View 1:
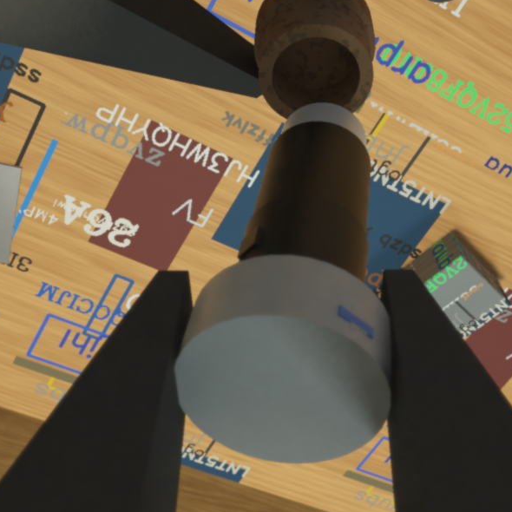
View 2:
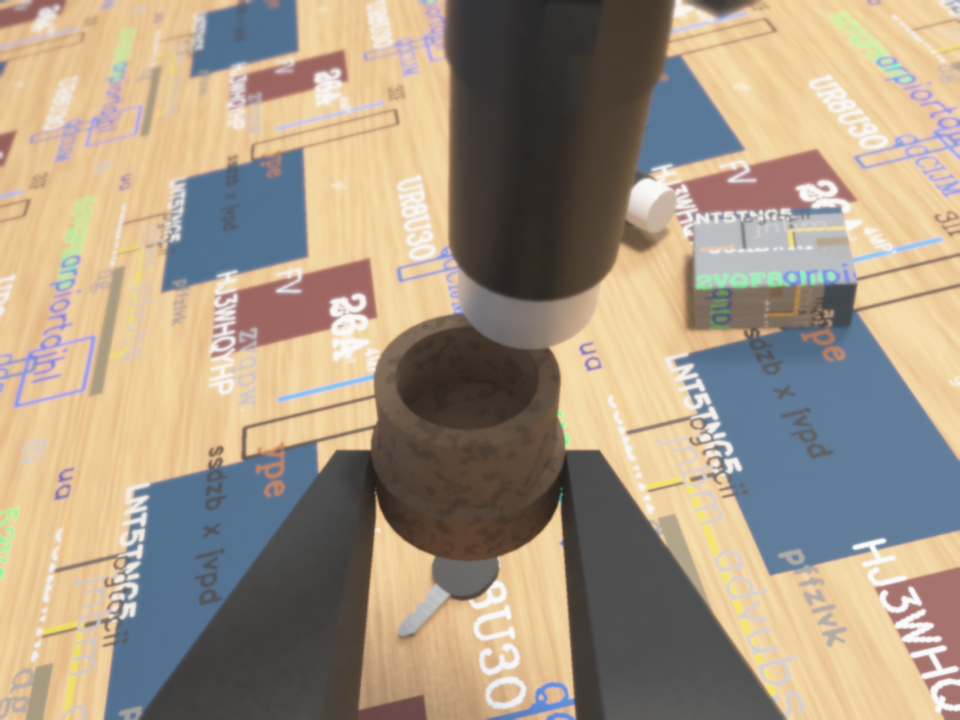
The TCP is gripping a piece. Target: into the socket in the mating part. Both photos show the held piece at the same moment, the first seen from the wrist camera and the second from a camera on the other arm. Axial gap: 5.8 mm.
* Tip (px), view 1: (324, 138)
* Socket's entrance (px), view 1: (315, 77)
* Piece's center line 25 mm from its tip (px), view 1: (312, 203)
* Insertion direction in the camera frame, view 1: [0.00, -0.64, 0.77]
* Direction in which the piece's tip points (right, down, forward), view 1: [0.12, -0.59, 0.80]
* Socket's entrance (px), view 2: (467, 375)
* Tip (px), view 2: (526, 297)
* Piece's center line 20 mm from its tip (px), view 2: (539, 184)
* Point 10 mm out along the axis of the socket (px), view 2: (466, 319)
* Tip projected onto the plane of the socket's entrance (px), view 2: (525, 328)
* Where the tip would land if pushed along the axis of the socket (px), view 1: (323, 124)
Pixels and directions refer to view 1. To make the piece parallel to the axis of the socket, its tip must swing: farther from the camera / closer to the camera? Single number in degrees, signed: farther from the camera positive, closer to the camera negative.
-4
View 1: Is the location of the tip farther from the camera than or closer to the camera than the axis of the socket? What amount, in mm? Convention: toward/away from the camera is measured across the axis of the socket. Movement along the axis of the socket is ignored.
12.2 mm farther
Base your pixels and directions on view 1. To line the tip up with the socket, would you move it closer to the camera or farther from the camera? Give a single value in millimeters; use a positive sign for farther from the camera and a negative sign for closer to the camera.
-12.2
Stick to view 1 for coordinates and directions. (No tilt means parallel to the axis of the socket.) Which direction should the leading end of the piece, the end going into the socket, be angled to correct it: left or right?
left
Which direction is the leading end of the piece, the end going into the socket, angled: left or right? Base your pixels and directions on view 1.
right
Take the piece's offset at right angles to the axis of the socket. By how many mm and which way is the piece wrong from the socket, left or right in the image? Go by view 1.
1.1 mm right
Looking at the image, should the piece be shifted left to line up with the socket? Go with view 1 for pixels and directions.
Yes
